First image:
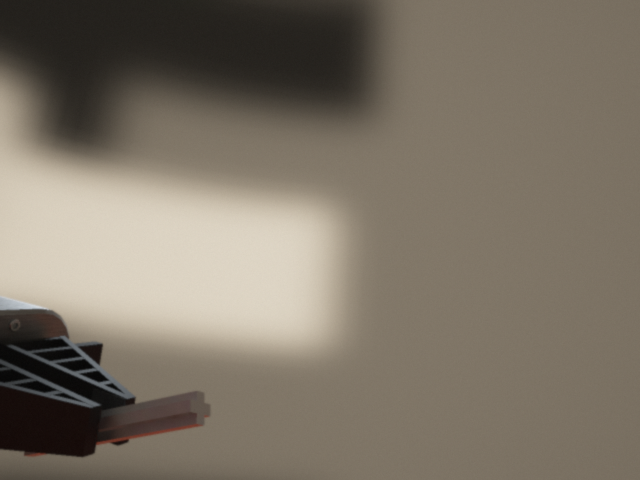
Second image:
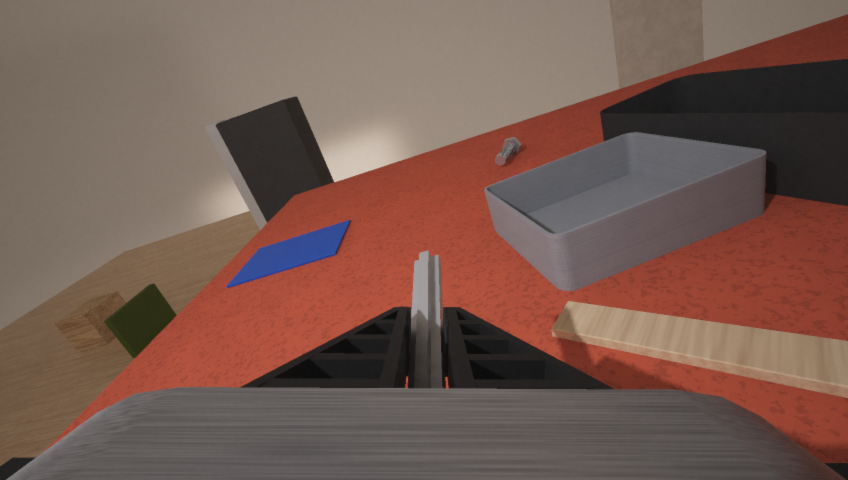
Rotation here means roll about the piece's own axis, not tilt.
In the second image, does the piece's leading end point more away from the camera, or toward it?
away
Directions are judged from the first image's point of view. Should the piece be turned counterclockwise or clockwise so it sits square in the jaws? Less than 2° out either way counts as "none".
counterclockwise
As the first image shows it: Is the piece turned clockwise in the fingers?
yes
